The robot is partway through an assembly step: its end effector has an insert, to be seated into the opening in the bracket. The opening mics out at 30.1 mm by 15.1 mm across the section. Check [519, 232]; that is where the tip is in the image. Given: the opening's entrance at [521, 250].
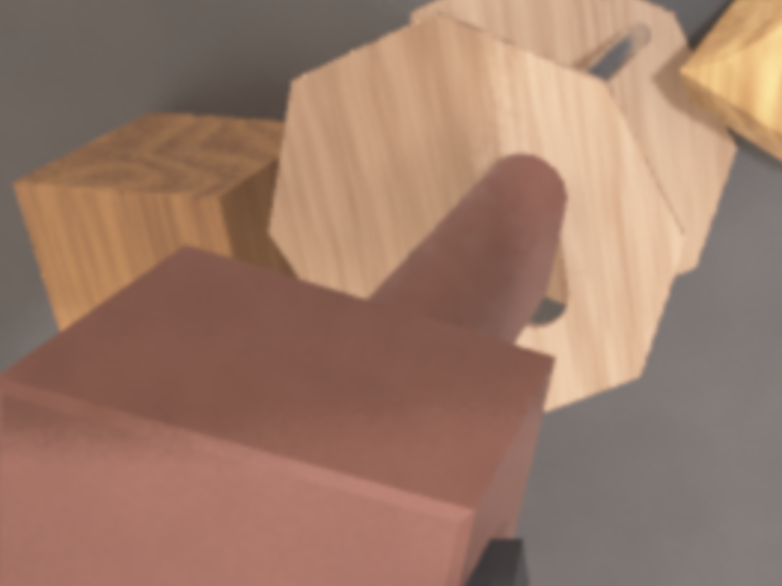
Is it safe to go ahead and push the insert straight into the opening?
No. Tilt the insert's back end 5° left and 3° down in the image, pivoting on its tip. Twist it 19° counterclockwise, as seen from its back end. Shift the insert 1.5 mm left and 4.9 mm down in the image. Then guide it straight in.
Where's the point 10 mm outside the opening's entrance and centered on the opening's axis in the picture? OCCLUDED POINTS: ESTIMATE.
[504, 272]
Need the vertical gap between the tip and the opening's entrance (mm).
3.9
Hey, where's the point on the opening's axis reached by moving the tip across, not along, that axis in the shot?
[515, 259]
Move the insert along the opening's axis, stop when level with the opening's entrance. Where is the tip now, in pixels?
[525, 224]
